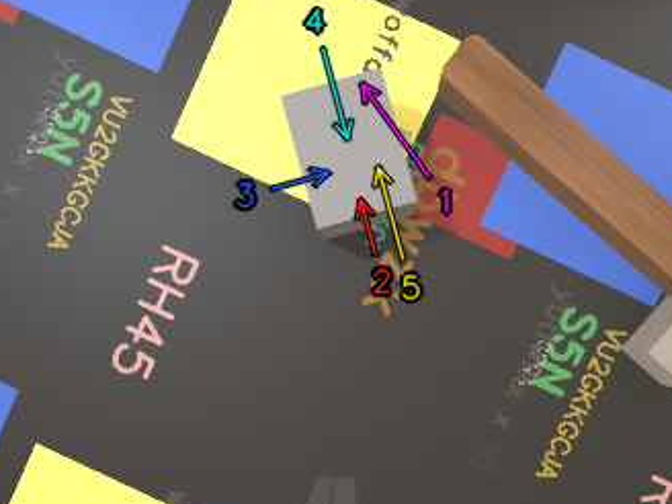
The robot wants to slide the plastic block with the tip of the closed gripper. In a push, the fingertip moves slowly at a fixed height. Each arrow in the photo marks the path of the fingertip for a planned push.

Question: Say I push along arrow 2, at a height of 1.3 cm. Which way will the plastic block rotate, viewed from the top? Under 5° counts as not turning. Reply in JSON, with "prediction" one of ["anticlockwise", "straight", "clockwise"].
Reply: {"prediction": "straight"}
